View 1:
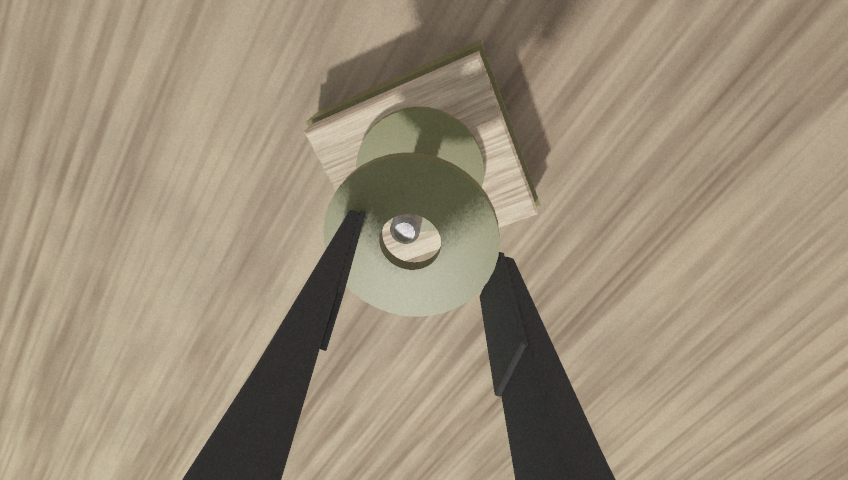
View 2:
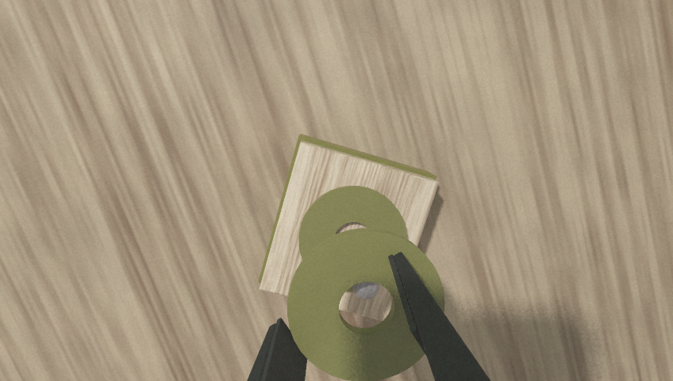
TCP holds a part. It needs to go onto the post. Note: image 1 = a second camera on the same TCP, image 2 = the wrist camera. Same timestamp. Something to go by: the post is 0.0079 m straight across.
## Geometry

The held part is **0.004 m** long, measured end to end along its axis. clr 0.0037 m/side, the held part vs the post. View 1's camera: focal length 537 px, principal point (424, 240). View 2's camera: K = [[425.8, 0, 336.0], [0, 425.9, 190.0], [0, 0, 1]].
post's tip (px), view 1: (404, 232)
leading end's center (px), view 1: (412, 235)
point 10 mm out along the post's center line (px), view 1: (400, 249)
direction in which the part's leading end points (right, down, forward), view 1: [0.11, -0.44, 0.89]
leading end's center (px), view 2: (364, 302)
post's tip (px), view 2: (366, 289)
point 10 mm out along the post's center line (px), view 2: (370, 304)
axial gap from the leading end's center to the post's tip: 3.7 mm
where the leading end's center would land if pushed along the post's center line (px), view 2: (363, 296)
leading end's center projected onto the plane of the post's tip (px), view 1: (413, 229)
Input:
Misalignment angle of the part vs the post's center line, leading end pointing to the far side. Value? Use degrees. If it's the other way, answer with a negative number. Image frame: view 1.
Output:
-1.2
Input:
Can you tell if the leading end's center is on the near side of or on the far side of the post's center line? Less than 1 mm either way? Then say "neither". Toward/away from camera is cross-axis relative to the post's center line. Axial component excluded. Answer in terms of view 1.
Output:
near side
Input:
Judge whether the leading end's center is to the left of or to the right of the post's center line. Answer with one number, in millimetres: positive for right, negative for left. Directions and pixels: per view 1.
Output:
+2.1
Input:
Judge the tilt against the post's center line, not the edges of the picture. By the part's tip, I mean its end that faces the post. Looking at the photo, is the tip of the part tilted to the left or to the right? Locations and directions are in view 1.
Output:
To the right.
